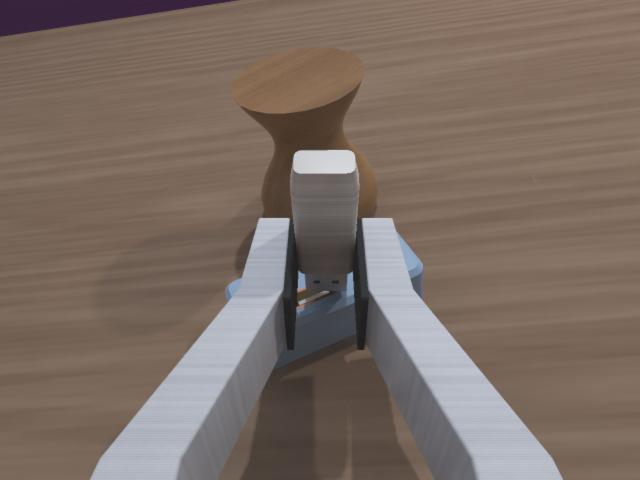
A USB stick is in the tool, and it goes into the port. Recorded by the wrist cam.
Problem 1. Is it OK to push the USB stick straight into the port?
No. Tilt the USB stick's top 5° to the left and 12° further from the camera, pivoting on its lower end. Twist it 24° anticlockwise, as seen from its top. Move the USB stick 5 mm to the left. Then guide it straight in.

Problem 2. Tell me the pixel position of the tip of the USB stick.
[326, 284]

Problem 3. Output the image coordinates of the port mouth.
[312, 293]

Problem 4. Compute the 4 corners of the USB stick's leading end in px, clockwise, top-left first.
[306, 278], [346, 277], [346, 291], [305, 291]

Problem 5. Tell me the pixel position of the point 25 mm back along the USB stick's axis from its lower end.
[325, 236]

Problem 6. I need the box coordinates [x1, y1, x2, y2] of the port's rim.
[290, 279, 334, 307]

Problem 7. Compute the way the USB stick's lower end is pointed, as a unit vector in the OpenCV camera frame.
[0.01, 0.56, 0.83]

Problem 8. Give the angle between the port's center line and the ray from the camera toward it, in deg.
40°

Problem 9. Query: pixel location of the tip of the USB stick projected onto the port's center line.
[311, 288]

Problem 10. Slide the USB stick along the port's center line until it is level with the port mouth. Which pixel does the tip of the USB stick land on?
[327, 290]

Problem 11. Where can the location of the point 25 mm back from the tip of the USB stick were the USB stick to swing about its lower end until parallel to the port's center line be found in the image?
[312, 222]
